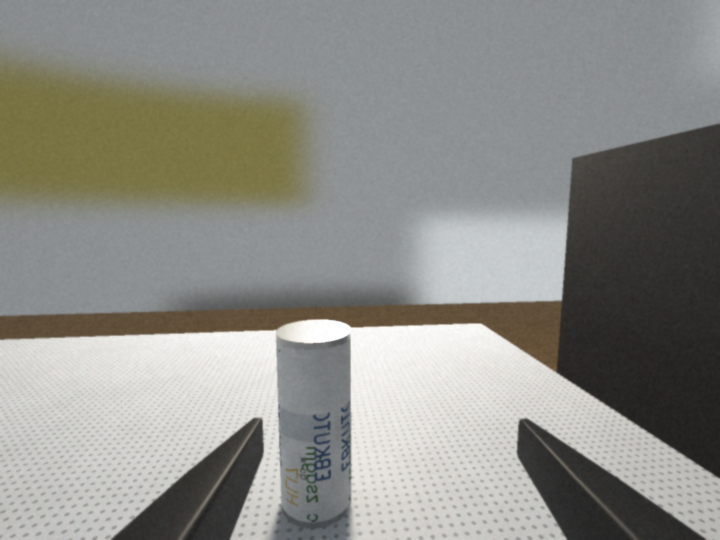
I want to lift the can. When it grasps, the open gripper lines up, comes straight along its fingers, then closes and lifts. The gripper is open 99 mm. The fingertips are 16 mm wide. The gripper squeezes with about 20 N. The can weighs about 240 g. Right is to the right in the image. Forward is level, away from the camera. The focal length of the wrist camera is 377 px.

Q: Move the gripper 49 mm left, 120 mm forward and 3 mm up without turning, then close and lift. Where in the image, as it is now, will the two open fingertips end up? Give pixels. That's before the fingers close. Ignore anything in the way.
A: [236, 335] and [377, 335]

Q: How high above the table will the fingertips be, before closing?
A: 132 mm

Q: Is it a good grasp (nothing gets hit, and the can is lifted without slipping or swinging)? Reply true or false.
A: true
